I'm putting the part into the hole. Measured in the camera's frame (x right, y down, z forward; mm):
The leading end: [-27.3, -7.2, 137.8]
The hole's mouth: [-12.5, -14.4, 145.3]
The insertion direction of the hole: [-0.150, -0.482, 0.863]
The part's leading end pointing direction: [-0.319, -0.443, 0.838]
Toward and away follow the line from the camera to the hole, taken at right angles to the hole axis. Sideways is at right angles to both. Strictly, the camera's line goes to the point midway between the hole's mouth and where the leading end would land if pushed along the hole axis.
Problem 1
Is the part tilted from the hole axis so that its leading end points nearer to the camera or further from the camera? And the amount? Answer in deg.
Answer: further, 1 degree

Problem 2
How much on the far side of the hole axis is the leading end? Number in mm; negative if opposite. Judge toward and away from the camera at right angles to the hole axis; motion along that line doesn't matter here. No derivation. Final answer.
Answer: +2.7

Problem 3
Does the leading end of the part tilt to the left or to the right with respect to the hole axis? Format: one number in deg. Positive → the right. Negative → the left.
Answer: -10

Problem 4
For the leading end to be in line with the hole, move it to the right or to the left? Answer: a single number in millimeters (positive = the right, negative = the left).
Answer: +16.1
